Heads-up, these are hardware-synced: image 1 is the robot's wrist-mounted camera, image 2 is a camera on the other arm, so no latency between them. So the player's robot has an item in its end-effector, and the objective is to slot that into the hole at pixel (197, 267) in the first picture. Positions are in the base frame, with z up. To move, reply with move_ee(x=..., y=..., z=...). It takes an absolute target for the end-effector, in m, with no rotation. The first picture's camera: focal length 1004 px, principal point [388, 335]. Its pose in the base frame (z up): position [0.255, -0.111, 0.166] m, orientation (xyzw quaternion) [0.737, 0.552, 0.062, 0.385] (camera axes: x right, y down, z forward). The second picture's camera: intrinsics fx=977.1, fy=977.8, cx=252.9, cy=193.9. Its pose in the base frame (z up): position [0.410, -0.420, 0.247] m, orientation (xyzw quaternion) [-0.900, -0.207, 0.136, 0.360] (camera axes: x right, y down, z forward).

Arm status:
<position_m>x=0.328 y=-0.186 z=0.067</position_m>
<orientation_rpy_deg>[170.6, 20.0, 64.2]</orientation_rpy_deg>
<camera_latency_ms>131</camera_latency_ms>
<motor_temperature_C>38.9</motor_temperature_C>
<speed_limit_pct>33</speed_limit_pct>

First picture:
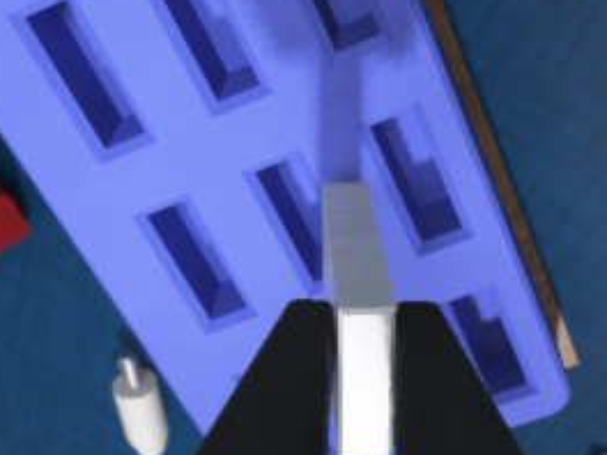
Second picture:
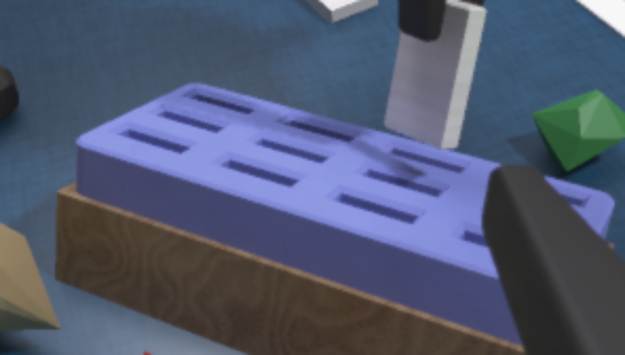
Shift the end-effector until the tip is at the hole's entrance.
move_ee(x=0.327, y=-0.218, z=0.067)
